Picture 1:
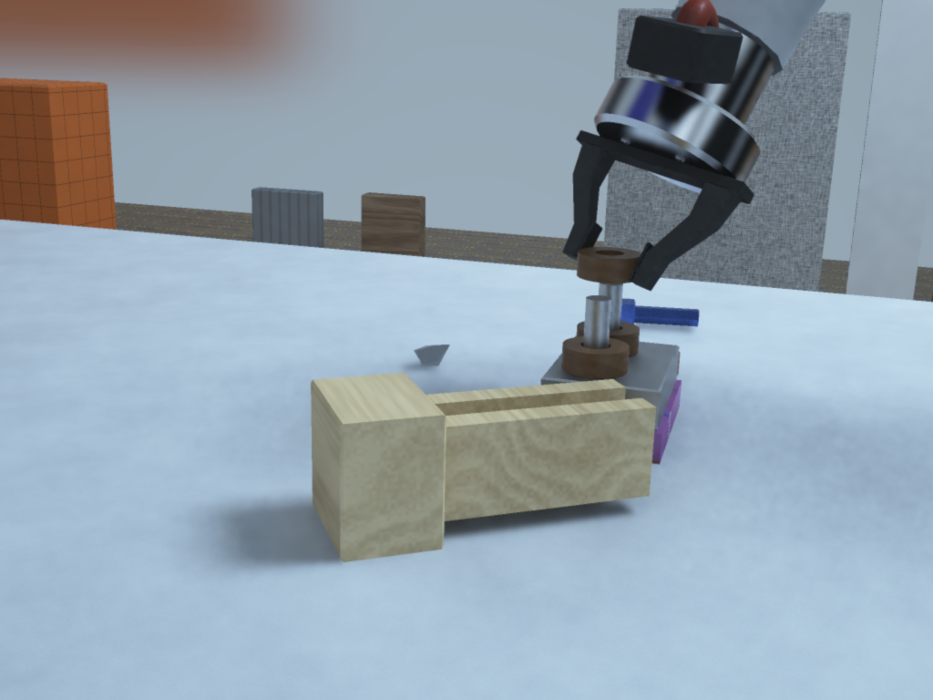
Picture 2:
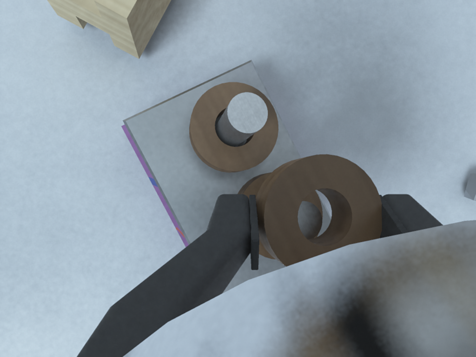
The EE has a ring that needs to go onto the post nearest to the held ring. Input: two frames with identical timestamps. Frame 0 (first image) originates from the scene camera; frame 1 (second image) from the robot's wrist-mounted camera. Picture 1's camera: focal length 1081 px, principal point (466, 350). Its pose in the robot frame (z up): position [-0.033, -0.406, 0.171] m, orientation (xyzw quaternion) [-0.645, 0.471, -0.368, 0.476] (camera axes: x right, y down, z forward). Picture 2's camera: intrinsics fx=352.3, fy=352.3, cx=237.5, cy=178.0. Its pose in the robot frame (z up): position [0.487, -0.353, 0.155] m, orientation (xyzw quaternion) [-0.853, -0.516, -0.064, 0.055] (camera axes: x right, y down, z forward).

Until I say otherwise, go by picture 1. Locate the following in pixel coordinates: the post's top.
(611, 283)
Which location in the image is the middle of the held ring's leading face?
(608, 276)
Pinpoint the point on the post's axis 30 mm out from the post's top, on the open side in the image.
(614, 225)
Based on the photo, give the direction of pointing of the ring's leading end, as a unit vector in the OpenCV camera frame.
[-0.03, 0.96, 0.28]
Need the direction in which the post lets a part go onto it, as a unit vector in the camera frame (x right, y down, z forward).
[-0.03, 0.96, 0.28]
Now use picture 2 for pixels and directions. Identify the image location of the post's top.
(303, 221)
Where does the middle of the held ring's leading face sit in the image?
(307, 213)
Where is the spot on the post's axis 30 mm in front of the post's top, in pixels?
(350, 233)
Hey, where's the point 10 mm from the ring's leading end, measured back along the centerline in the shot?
(321, 216)
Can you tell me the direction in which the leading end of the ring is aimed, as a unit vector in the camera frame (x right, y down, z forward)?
[-0.17, 0.03, 0.99]
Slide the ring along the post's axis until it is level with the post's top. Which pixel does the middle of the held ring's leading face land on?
(303, 212)
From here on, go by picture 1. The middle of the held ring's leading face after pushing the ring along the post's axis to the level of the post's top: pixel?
(607, 283)
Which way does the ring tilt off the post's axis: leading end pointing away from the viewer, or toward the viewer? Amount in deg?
0 degrees
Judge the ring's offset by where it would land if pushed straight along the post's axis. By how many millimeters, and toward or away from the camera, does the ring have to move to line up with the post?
2 mm away from the camera.
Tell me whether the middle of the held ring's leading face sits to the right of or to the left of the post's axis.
Left
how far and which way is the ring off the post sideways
2 mm left
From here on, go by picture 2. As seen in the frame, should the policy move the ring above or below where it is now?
Below
